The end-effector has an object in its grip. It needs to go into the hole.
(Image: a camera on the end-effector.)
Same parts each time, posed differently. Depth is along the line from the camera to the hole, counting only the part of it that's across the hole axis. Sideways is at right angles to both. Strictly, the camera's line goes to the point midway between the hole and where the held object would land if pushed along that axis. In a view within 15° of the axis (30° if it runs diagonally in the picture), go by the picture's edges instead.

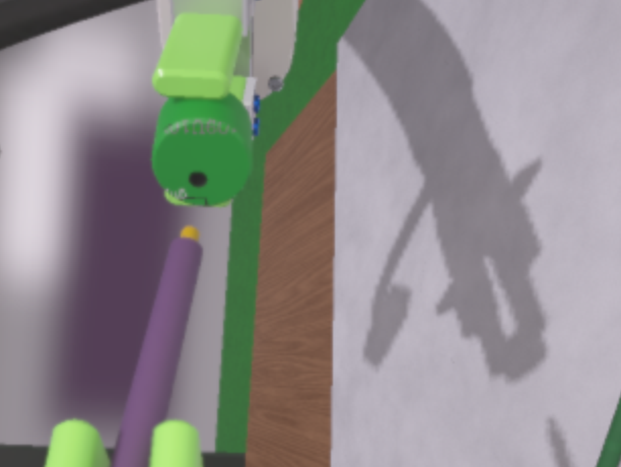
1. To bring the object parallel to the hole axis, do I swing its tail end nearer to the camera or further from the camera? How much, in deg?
2.1° nearer

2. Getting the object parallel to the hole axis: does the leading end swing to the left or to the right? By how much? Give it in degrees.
6.2° left

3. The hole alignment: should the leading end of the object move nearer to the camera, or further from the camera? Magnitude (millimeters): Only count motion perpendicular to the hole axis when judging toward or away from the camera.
5.5 mm further

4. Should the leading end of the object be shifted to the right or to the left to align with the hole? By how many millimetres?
0.5 mm right
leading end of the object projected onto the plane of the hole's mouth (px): (197, 159)
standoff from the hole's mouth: 26.6 mm

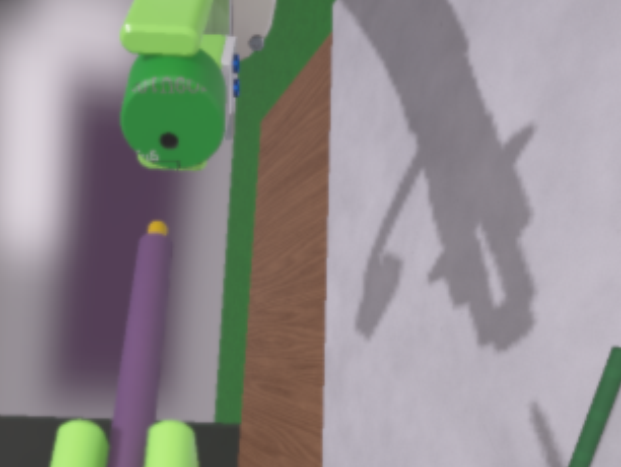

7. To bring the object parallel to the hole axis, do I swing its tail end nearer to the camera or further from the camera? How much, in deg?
0.0°

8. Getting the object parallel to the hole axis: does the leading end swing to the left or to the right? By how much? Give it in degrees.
0.0°

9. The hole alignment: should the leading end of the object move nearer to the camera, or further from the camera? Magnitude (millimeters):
0.0 mm

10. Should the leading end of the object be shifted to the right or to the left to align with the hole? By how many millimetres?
0.0 mm
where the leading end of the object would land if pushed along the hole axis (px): (169, 141)
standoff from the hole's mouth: 29.9 mm

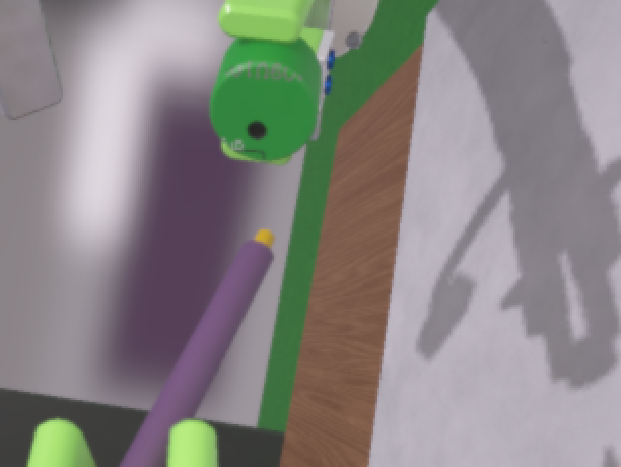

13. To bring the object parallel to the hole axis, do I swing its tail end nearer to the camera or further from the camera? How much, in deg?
3.4° nearer

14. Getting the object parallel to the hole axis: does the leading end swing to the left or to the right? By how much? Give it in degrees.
13.3° left

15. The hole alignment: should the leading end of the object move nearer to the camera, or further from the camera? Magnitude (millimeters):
3.9 mm nearer

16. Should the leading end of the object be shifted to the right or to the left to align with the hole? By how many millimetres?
6.2 mm left
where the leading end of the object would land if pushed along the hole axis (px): (280, 150)
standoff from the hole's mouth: 29.0 mm

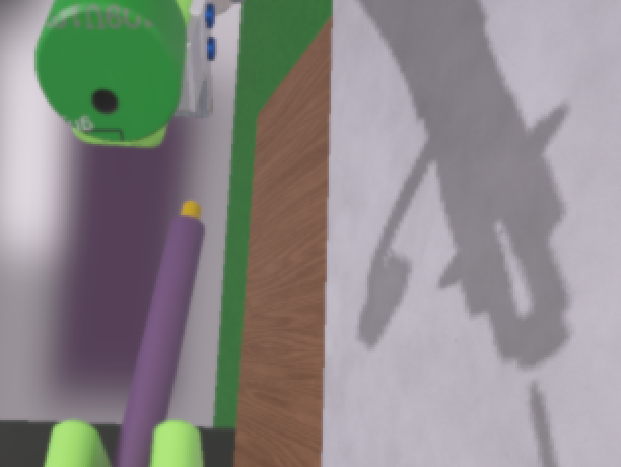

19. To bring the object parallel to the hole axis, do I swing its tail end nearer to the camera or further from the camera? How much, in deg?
8.6° nearer

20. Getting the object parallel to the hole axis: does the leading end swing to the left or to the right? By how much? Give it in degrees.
5.3° left

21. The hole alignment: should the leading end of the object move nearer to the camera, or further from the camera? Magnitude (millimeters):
18.0 mm nearer

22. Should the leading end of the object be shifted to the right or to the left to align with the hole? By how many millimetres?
18.1 mm left
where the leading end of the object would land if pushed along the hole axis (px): (192, 204)
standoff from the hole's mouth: 0.9 mm

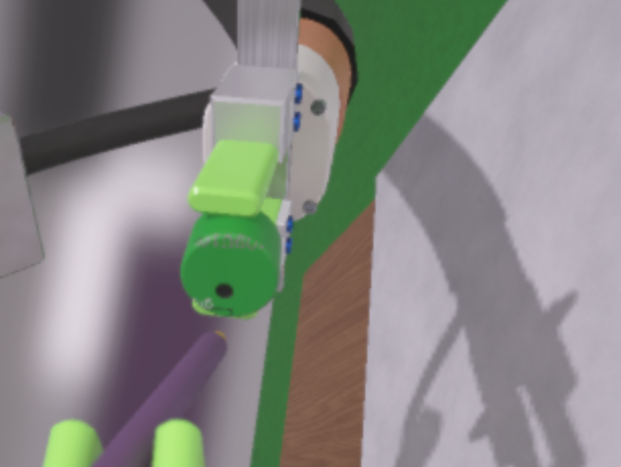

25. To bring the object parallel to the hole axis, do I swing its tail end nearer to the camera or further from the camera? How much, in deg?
18.2° further

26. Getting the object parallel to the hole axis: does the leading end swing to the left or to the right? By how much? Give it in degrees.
10.3° left

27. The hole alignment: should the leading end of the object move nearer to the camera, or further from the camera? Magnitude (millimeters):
4.0 mm nearer

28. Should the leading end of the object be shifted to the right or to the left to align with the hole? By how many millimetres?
0.7 mm left
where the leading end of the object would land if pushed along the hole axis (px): (224, 304)
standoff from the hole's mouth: 13.7 mm

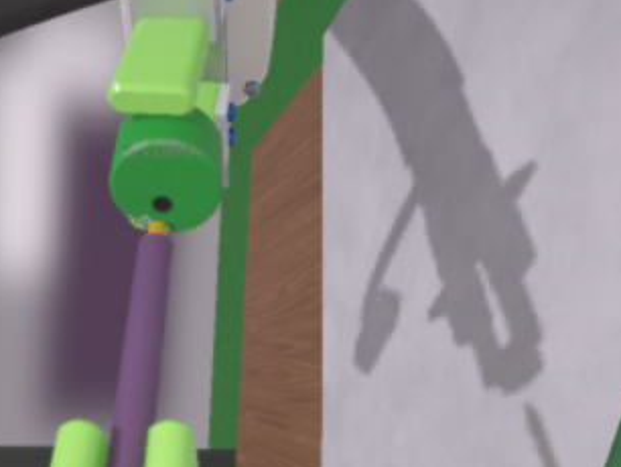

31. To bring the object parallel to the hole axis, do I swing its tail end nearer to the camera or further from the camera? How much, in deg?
2.0° nearer

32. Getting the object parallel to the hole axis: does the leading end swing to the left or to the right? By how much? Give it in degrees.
0.8° left

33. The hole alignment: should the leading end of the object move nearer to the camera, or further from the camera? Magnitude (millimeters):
1.6 mm further

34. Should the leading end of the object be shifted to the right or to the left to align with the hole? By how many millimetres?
0.4 mm right
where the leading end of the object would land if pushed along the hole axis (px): (161, 198)
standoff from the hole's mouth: 9.6 mm

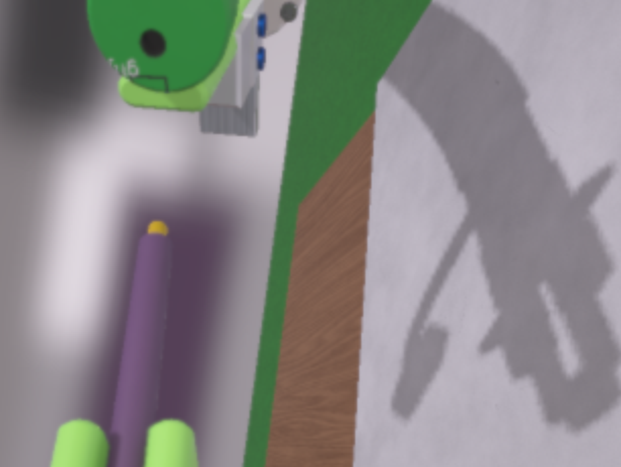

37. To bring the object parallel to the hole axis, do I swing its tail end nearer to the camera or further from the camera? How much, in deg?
6.5° nearer

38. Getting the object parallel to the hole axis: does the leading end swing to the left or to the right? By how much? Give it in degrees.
8.4° right

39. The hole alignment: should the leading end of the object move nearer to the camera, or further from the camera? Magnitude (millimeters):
31.8 mm nearer

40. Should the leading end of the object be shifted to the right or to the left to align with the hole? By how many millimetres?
13.6 mm left
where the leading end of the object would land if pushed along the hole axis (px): (160, 222)
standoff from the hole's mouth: 2.2 mm

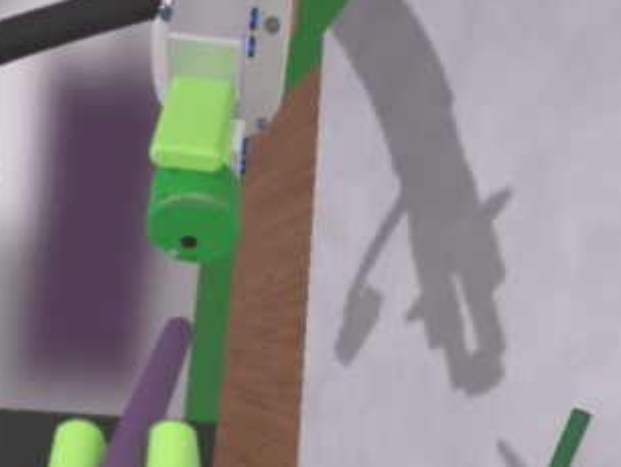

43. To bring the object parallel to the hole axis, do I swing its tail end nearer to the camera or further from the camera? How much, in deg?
29.0° further

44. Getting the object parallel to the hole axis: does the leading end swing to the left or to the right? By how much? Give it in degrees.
6.9° left

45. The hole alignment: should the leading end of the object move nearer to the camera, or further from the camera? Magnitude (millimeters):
1.1 mm further

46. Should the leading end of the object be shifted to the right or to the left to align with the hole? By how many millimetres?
0.1 mm right
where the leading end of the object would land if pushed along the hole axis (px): (188, 239)
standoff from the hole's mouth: 27.2 mm
